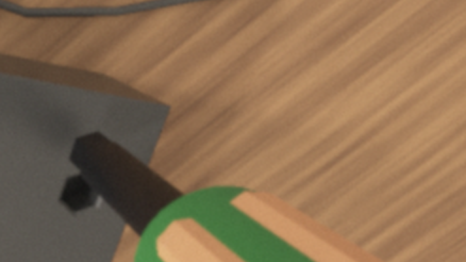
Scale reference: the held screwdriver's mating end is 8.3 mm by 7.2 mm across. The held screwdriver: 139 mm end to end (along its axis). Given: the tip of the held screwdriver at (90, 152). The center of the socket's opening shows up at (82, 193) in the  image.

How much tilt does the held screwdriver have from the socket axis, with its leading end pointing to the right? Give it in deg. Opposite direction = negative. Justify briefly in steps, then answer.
Leading end at (90, 152)
50 mm back along its center line: (174, 226)
If it were straight, that would be at (203, 237)
The difference has a component of 30.3 px to the left
At about 7.1 px/mm, that's 30.3 / 7.1 = 4.3 mm
Its rear end leans asin(4.3 / 50) = 5° that way, so its leading end points to the right
=> 5
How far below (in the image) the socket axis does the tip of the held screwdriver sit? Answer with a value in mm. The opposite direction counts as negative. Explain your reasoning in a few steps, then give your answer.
Leading end at (90, 152), socket at (82, 193)
Gap along the axis ≈ 8.9 mm
Pushed straight in, it lands at (75, 141)
Its miss has a component of 52.4 px toward the top of the picture
Scale that way ≈ 4.98 px/mm
Offset = 52.4 / 4.98 = 10.5 mm
=> -10.5
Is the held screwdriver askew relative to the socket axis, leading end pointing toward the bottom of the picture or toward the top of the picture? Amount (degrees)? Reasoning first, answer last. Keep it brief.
Leading end at (90, 152)
50 mm back along its center line: (174, 226)
If it were straight, that would be at (203, 237)
The difference has a component of 10.0 px toward the top of the picture
At about 6.99 px/mm, that's 10.0 / 6.99 = 1.4 mm
Its rear end leans asin(1.4 / 50) = 2° that way, so its leading end points toward the bottom of the picture
=> down, 2°
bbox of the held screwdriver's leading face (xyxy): [71, 134, 108, 169]
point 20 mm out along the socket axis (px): (116, 223)
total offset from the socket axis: 11.0 mm
